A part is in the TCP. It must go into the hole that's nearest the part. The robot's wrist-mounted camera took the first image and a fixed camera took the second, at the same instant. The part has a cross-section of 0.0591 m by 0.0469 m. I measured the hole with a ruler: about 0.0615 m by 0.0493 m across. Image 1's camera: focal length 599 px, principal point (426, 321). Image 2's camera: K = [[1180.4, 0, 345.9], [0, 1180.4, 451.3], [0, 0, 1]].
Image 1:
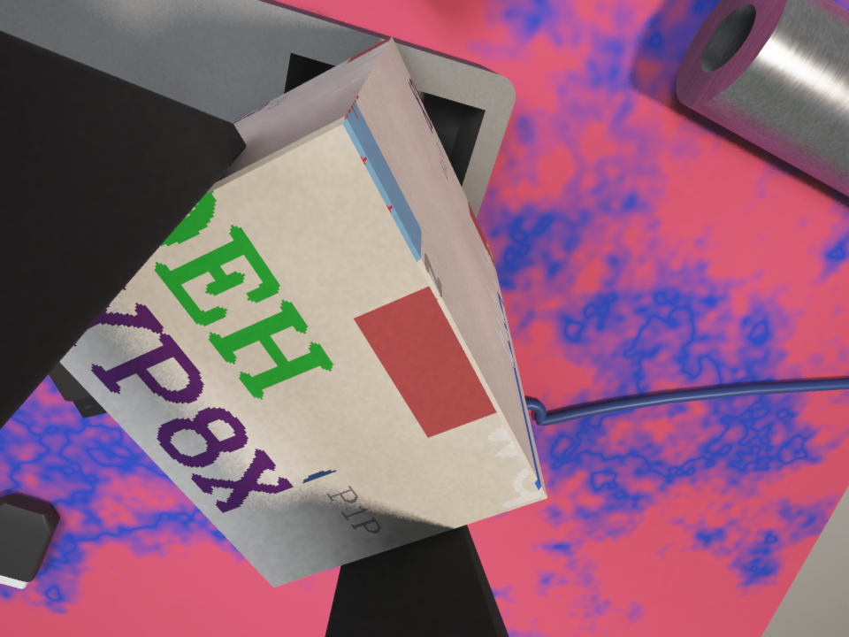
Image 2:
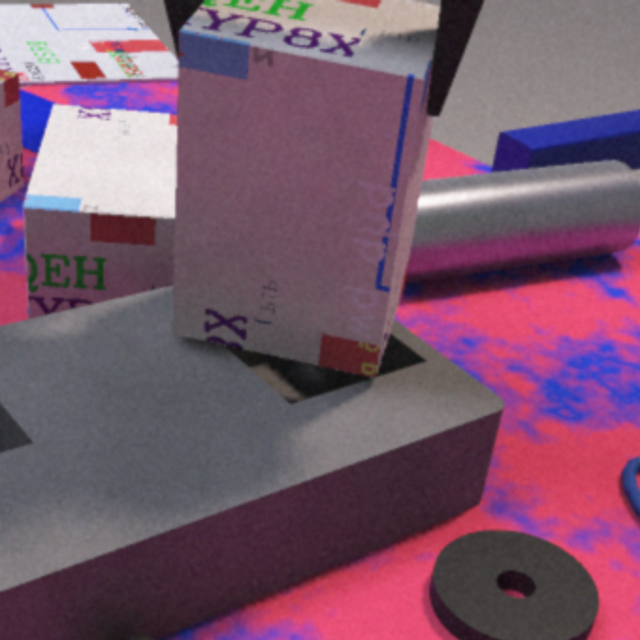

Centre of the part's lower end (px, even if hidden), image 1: (363, 193)
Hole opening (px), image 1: (362, 201)
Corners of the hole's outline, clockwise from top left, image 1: (290, 52), (485, 110), (420, 319), (252, 282)
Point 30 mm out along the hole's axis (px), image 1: (359, 238)
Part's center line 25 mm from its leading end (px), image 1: (353, 229)
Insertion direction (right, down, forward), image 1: [-0.07, -0.46, 0.89]
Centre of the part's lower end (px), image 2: (292, 311)
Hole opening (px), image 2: (299, 331)
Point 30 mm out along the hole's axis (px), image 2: (309, 239)
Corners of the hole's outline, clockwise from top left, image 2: (173, 301), (306, 269), (427, 361), (290, 404)
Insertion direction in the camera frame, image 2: [-0.12, 0.80, 0.59]
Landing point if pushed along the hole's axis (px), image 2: (291, 326)
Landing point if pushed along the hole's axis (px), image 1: (364, 188)
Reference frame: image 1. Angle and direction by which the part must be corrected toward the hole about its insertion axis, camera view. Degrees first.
41.6° clockwise
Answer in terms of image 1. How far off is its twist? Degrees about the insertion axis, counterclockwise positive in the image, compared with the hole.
+41.6
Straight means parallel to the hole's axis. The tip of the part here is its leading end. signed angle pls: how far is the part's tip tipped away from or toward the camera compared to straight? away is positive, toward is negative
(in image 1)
-3.3°
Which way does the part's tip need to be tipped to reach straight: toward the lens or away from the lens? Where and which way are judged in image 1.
Away from the lens, by 3.3°.
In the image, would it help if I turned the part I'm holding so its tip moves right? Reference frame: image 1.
No
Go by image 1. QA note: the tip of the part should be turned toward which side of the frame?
Left
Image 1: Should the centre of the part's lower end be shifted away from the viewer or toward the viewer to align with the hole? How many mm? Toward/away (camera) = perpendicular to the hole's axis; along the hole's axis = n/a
3.4 mm away
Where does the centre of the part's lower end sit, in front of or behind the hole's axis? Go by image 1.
In front
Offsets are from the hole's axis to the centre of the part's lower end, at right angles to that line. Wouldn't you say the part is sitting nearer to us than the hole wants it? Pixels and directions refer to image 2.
No
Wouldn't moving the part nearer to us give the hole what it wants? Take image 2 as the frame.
Yes
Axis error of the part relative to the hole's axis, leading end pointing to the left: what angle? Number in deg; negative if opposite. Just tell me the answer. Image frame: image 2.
-0.2
